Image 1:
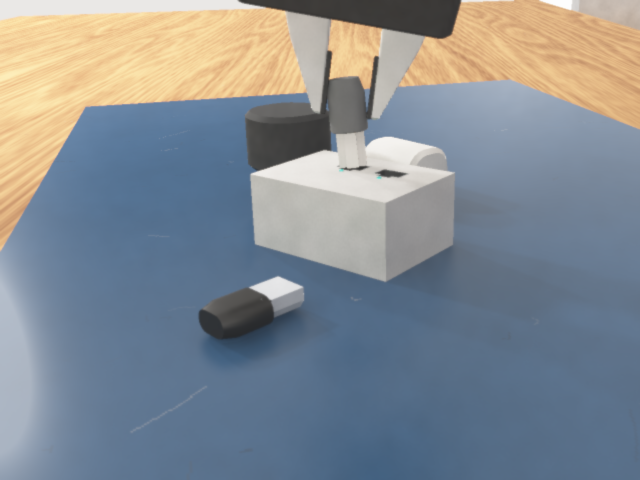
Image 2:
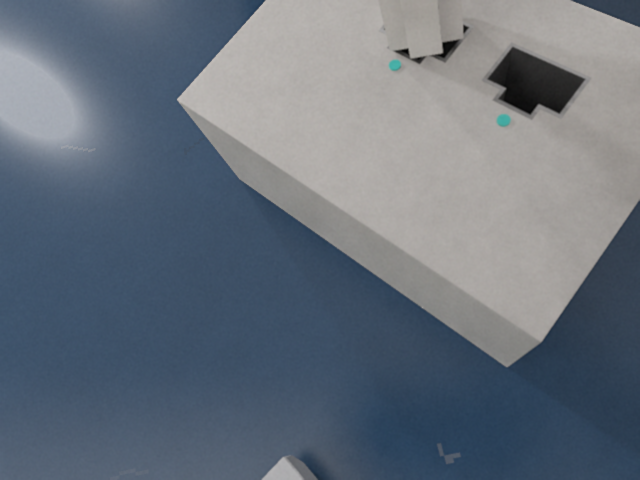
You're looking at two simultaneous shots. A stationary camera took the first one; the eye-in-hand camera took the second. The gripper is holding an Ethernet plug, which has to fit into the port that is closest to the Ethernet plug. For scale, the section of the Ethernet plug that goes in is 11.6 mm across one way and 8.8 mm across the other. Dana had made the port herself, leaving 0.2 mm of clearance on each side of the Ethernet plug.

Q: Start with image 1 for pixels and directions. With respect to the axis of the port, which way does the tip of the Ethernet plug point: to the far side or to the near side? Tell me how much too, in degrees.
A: near side, 3 deg
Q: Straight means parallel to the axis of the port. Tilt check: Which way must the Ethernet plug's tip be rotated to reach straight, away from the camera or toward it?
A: The tip must be rotated 3° away from the camera.
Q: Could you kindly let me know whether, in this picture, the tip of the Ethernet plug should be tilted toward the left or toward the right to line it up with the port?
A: The tip should be tilted toward the left.
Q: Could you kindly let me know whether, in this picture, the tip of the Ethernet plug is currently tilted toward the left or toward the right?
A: The tip is tilted toward the right.
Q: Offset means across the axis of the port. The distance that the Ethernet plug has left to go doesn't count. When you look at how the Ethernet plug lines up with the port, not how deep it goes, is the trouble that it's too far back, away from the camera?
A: No
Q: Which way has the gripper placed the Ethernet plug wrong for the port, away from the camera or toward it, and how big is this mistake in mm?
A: Toward the camera, 1 mm.
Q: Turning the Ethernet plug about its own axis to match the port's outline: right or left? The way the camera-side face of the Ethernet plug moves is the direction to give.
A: left
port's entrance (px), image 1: (353, 166)
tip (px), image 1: (353, 165)
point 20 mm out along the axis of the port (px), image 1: (352, 120)
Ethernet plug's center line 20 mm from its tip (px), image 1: (348, 118)
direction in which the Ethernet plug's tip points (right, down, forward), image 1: [0.12, 0.95, 0.29]
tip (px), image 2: (425, 30)
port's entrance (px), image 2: (425, 28)
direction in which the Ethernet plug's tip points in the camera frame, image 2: [0.28, 0.38, 0.88]
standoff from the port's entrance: 1 mm
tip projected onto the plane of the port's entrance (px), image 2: (425, 33)
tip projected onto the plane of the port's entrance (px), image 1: (353, 167)
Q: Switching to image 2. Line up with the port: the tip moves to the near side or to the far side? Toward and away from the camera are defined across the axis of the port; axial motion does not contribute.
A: far side
